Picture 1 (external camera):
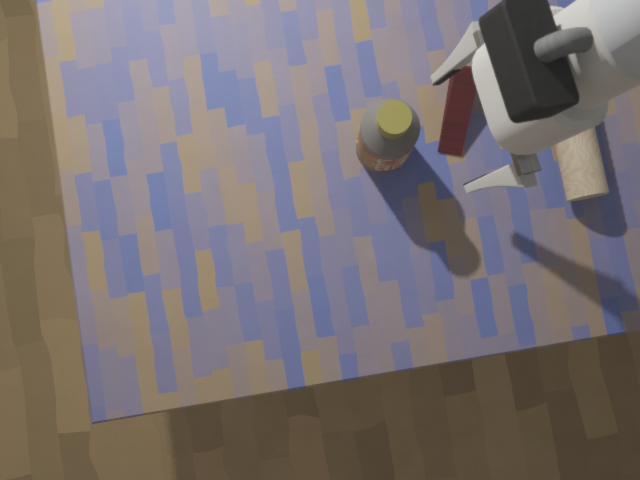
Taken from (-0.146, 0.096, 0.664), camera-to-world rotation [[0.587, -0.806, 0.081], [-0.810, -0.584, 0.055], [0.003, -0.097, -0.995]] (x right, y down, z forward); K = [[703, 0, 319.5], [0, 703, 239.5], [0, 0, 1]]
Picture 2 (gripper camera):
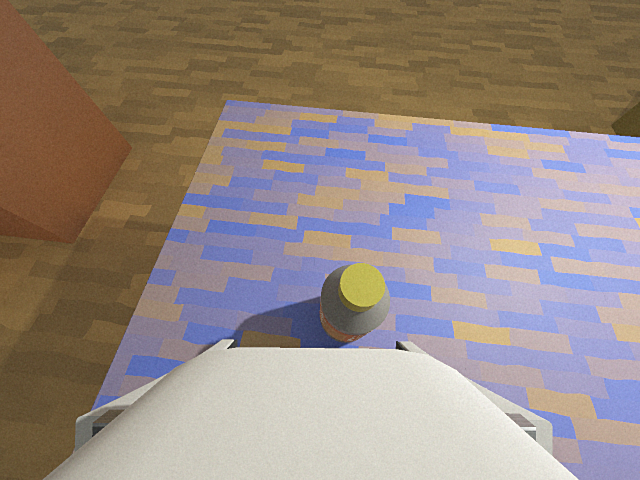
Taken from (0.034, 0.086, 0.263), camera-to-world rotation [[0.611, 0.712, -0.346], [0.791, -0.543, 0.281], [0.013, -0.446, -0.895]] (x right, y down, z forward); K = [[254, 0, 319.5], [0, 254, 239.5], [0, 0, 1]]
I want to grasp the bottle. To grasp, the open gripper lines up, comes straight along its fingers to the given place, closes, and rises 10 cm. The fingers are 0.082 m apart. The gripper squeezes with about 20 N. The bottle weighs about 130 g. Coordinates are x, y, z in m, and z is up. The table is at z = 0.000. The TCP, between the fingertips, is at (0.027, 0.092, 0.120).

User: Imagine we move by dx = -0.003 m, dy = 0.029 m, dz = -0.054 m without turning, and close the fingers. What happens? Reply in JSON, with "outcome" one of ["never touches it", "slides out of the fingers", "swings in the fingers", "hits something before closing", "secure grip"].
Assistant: {"outcome": "slides out of the fingers"}

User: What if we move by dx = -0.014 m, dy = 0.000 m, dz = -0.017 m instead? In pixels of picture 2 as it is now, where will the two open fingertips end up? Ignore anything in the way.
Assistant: (234, 328) and (371, 330)

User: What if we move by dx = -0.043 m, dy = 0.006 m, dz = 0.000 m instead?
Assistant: (210, 276) and (351, 278)
